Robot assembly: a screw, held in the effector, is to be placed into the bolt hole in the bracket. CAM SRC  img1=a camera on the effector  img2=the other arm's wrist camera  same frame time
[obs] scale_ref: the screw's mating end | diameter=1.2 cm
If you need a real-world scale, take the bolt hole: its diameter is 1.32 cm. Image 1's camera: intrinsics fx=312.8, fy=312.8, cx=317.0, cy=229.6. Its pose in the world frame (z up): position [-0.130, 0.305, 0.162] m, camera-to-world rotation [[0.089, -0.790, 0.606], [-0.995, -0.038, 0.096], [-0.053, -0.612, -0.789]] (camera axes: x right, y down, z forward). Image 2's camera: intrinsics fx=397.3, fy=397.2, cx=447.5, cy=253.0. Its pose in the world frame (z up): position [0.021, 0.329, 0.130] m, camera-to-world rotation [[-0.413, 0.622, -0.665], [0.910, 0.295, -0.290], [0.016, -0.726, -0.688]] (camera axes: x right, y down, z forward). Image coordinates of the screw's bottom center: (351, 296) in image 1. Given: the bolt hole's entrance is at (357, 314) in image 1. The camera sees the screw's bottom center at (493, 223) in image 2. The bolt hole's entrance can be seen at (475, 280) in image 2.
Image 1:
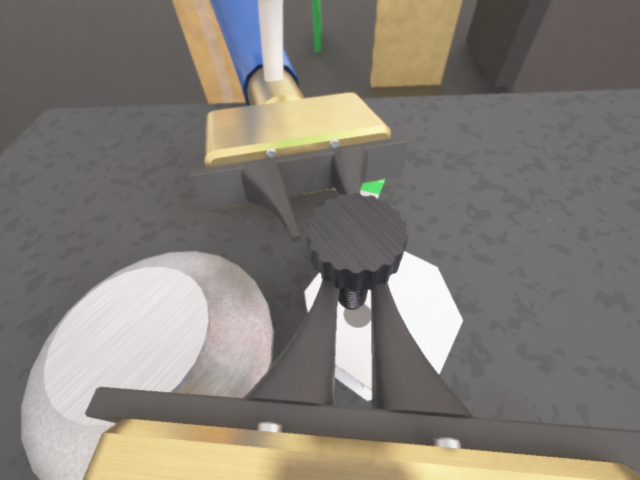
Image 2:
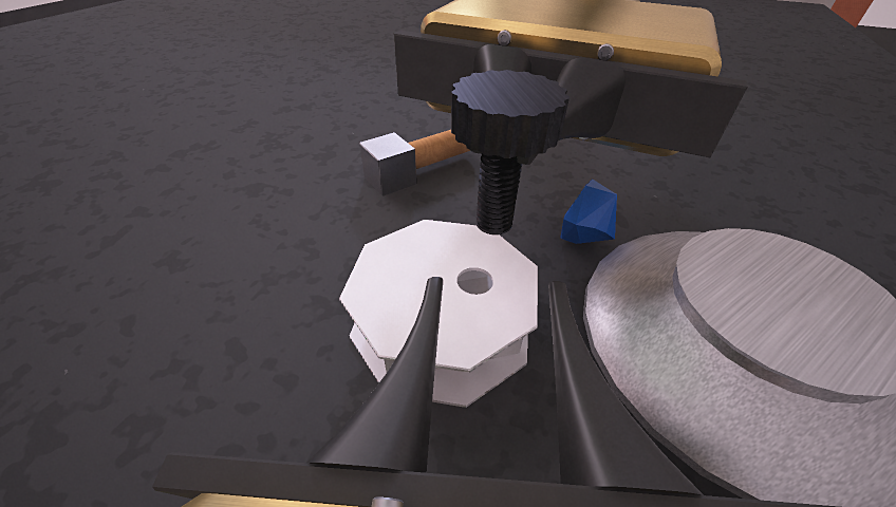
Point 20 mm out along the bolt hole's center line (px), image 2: (478, 238)
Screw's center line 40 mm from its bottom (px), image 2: (508, 101)
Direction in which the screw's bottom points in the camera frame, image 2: [-0.01, 0.72, 0.69]
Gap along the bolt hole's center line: 25.0 mm
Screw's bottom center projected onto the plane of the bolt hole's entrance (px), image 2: (487, 277)
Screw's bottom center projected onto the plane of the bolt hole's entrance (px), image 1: (349, 320)
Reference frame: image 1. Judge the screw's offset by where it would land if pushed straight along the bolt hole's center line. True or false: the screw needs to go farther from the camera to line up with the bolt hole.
True
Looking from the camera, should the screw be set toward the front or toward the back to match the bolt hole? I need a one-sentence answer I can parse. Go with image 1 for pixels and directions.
It should be set toward the back.
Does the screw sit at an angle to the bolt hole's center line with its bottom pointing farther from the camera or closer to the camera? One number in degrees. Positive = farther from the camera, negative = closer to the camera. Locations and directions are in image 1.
0
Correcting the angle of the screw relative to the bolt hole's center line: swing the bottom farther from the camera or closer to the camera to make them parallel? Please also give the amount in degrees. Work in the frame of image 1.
0°
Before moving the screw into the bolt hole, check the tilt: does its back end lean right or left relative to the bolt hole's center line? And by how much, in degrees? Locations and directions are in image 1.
0°
